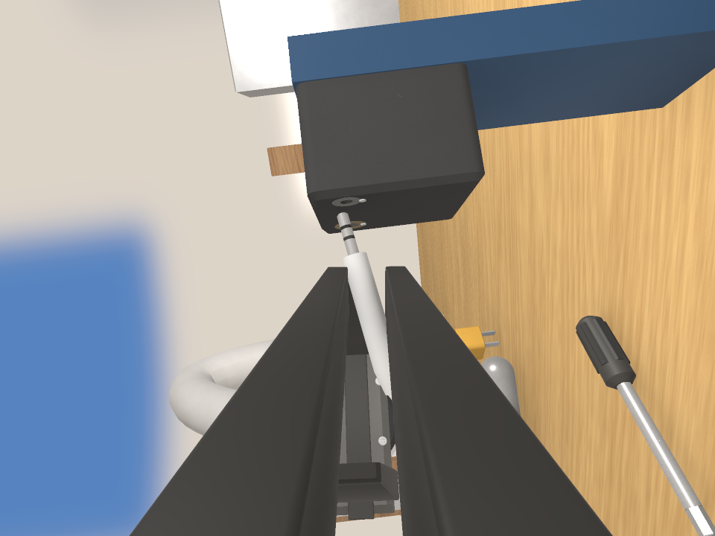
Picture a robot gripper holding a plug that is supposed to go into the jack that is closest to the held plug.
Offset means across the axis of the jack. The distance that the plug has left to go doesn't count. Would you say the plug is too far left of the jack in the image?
Yes
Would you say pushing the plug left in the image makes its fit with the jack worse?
Yes
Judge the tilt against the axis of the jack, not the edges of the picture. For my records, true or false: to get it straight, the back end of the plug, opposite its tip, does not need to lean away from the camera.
False
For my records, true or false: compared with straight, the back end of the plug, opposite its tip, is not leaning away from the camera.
True
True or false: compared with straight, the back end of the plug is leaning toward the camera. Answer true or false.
true
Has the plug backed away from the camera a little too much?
Yes
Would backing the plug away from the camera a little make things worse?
Yes
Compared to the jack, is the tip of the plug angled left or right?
Left.
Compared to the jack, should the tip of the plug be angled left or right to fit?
Right.
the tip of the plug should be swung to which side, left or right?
right
